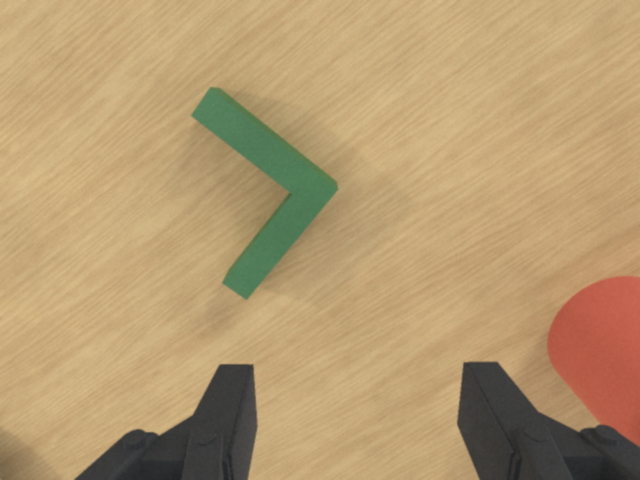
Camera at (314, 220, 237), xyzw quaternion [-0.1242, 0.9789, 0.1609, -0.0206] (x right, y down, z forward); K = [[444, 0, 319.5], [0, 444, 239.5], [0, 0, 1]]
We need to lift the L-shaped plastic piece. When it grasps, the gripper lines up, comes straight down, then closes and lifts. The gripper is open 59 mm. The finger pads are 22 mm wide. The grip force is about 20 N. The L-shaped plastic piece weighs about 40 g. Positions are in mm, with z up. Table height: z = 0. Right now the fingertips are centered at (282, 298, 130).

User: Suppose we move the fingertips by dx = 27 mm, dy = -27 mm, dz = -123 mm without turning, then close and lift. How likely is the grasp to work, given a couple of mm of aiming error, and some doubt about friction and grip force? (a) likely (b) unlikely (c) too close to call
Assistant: a

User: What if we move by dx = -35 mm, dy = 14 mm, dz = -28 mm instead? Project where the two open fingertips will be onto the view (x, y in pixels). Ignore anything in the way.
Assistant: (352, 396) and (514, 394)

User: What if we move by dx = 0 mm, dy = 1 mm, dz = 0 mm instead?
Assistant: (255, 397) and (459, 395)

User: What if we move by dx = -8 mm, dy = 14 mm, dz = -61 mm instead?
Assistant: (285, 334) and (422, 332)

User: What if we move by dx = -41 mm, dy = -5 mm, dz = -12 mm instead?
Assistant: (390, 386) and (575, 384)

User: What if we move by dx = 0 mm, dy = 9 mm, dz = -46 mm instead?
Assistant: (267, 338) and (416, 336)

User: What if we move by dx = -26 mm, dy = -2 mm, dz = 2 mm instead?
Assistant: (345, 411) and (549, 409)

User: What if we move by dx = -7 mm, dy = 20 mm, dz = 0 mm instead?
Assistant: (263, 454) and (457, 452)
